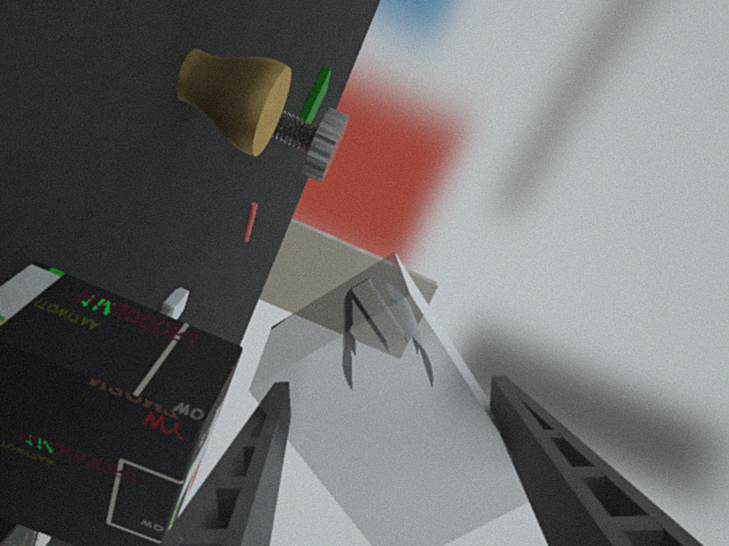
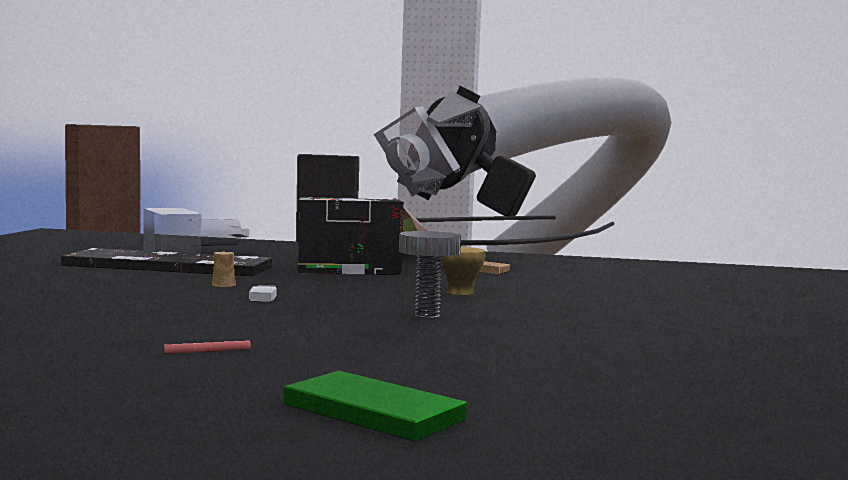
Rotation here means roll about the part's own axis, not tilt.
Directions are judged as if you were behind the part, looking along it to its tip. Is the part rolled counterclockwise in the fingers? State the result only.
Yes

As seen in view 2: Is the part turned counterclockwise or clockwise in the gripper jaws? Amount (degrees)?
Clockwise, 31.2 degrees

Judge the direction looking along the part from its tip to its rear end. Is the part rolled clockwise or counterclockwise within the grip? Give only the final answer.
Clockwise

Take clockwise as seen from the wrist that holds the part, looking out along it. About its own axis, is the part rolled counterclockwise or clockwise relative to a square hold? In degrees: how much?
Counterclockwise, 31.2 degrees

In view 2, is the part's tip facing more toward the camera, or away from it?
Toward
